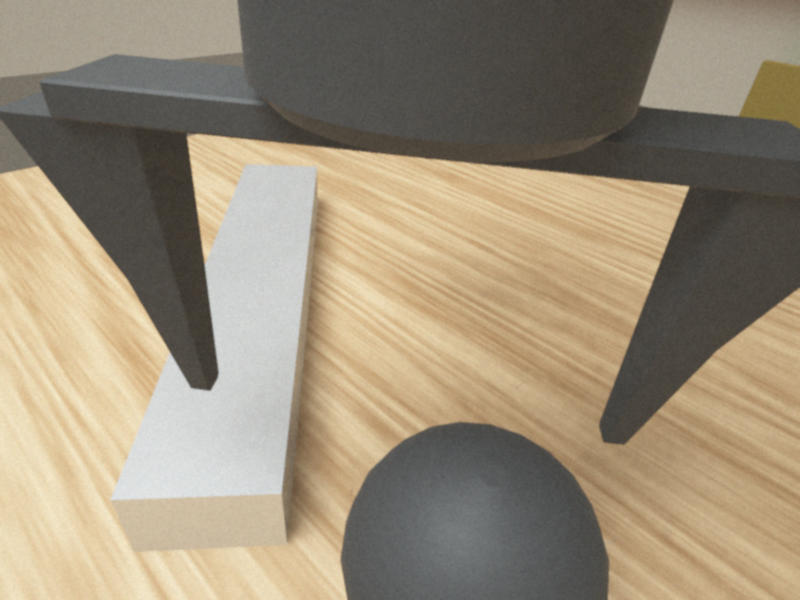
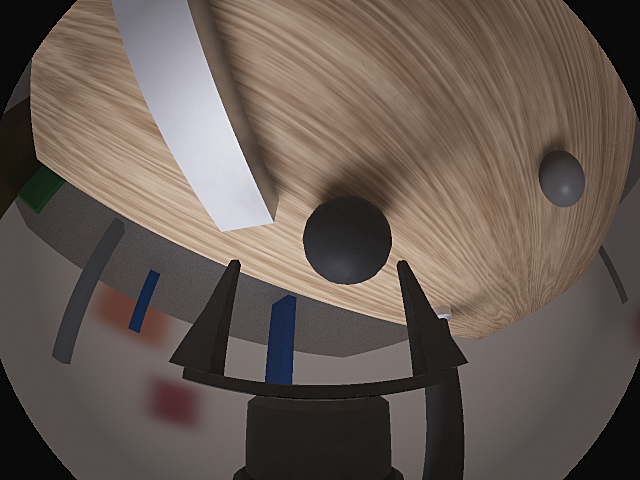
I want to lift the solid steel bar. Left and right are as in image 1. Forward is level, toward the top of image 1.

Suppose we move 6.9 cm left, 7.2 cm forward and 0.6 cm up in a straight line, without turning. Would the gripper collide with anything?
No.
